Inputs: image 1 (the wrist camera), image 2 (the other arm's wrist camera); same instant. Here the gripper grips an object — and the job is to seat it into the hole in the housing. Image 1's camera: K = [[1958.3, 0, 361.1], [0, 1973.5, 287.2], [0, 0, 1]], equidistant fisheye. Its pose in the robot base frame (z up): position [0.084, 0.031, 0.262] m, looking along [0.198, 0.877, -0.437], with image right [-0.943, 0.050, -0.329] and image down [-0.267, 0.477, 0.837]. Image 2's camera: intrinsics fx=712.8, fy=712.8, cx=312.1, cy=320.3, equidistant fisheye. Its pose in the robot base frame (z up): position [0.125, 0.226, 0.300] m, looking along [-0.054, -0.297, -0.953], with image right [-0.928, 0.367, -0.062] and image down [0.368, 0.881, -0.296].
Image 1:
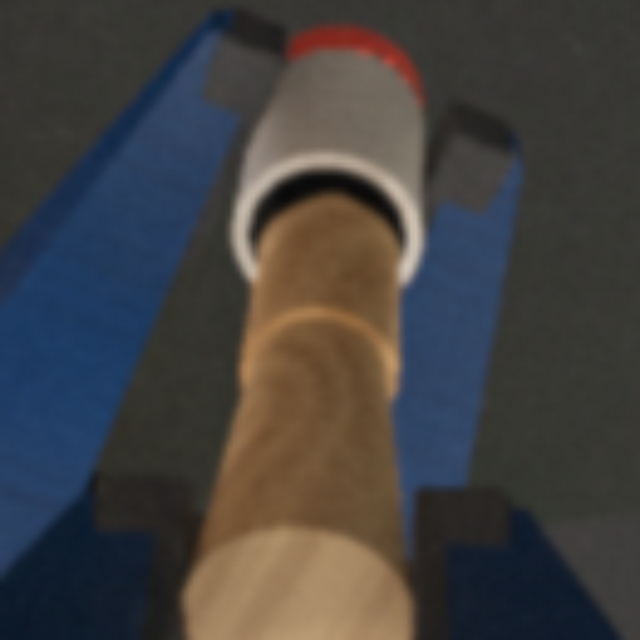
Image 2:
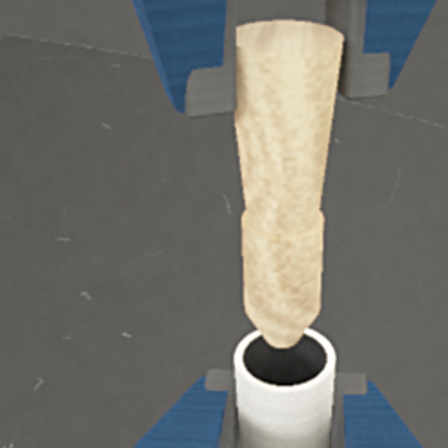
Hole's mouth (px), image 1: (327, 237)
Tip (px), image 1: (333, 221)
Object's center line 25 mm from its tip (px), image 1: (319, 376)
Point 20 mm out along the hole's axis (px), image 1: (315, 356)
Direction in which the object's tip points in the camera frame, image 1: [0.03, -0.53, 0.84]
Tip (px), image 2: (282, 337)
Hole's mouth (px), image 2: (284, 357)
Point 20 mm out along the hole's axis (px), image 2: (285, 264)
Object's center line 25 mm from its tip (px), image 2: (282, 216)
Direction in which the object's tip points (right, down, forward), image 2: [-0.03, 0.78, 0.63]
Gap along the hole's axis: 2.1 mm
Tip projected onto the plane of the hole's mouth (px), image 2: (282, 346)
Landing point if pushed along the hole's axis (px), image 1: (334, 210)

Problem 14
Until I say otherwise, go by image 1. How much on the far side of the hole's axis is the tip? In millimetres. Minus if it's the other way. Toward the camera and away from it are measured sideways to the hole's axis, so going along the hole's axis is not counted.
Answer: -3.0

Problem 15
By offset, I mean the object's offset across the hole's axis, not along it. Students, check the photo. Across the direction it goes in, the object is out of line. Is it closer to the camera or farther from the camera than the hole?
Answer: Closer

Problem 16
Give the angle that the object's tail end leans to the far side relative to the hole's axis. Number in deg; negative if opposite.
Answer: 0

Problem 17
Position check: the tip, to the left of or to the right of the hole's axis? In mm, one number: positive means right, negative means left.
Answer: 0.4

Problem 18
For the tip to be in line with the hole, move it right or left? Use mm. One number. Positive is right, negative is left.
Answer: -0.4
